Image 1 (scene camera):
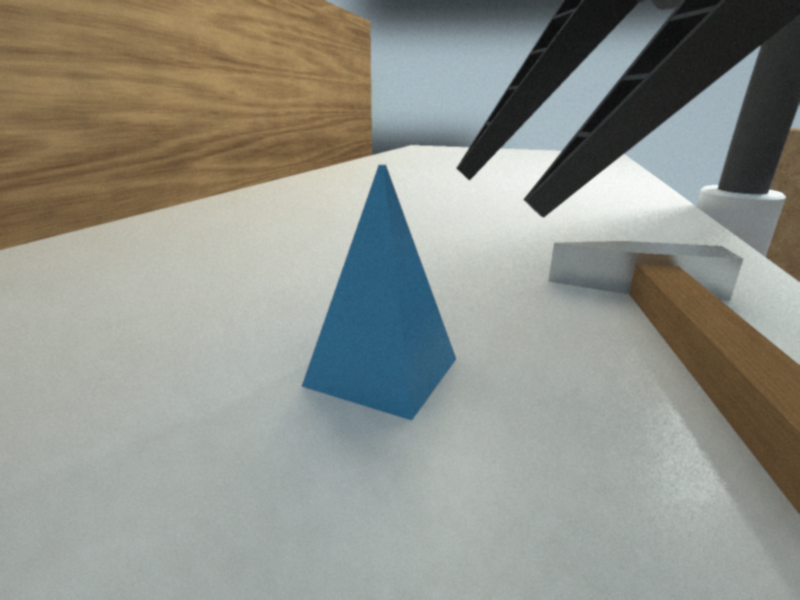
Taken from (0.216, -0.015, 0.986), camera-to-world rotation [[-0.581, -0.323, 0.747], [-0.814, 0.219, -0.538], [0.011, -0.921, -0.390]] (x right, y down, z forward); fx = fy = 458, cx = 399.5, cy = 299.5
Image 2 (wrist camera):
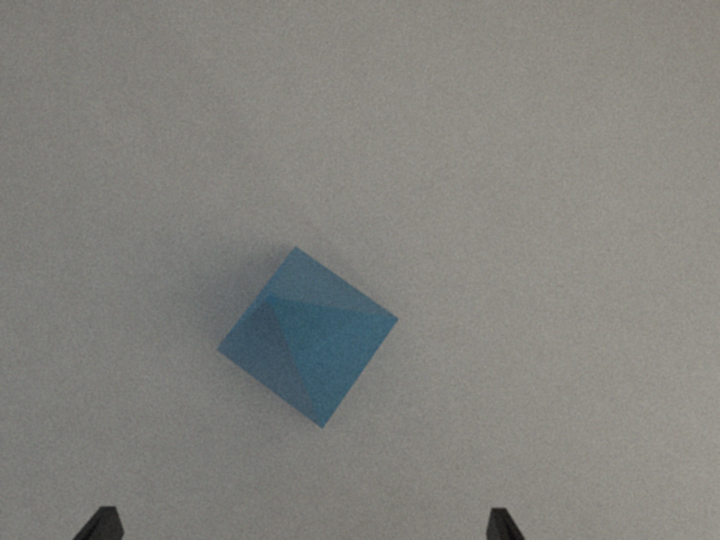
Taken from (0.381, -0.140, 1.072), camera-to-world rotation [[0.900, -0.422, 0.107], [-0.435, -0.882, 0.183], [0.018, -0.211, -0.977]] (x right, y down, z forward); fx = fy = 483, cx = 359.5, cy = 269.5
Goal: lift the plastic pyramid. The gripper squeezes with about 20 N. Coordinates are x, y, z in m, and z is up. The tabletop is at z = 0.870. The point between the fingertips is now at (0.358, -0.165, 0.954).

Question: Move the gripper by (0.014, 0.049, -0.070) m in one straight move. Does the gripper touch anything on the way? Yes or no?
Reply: No
